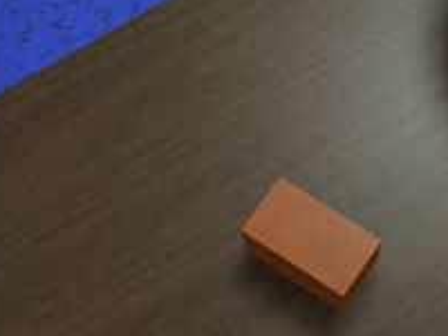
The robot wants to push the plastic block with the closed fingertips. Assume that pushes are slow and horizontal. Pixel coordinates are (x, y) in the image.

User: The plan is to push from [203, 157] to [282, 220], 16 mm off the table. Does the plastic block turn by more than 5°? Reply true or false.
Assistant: false
